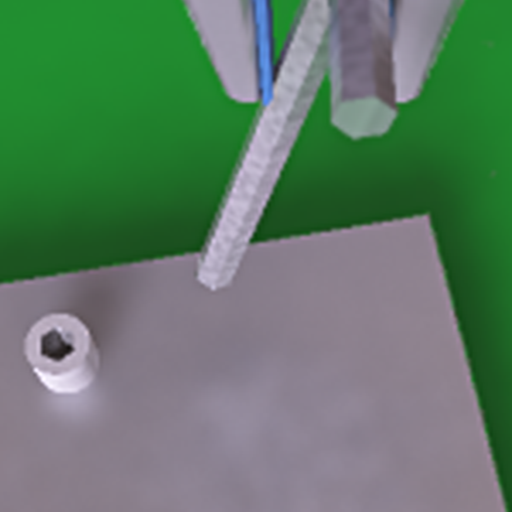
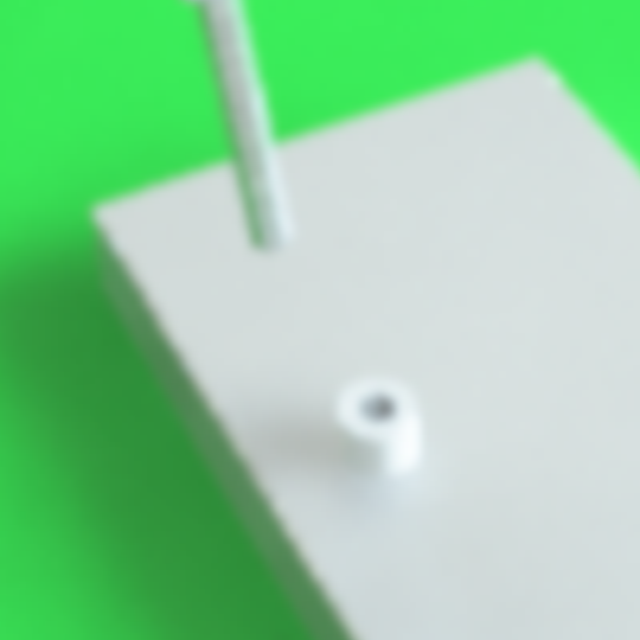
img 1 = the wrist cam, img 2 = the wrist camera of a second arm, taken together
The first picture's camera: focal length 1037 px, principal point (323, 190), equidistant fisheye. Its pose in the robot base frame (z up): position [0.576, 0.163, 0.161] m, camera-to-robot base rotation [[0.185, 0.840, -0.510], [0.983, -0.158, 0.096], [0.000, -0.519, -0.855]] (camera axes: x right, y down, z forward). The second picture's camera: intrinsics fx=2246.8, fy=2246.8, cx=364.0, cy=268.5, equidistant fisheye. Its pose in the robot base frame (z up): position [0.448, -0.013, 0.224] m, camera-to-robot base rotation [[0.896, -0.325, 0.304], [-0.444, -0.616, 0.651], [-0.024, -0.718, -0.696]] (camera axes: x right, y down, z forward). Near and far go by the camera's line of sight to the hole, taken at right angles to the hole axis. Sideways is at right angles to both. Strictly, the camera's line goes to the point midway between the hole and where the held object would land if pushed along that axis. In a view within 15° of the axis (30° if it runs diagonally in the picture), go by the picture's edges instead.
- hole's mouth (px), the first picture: (57, 343)
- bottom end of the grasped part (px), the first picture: (213, 274)
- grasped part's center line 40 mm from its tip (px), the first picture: (305, 57)
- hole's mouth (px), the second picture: (377, 408)
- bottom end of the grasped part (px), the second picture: (272, 244)
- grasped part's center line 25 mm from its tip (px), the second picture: (227, 46)
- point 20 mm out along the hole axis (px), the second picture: (373, 279)
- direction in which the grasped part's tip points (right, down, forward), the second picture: [0.18, 0.86, 0.47]
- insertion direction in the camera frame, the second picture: [0.02, 0.72, 0.70]
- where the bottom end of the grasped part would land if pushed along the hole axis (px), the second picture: (276, 293)
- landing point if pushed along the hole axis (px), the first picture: (218, 301)

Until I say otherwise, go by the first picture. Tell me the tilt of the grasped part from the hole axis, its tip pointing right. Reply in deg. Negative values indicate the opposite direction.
-17.7

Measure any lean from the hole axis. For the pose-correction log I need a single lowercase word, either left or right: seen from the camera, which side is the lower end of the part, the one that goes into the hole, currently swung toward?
left

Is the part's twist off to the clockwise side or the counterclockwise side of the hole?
clockwise

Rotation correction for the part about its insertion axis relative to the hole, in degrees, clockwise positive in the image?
-10.7

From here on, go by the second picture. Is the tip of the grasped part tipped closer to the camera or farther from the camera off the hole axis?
closer

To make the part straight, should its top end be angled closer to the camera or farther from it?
It should be angled closer to the camera.

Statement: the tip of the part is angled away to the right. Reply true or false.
true

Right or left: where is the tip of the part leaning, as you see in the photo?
right
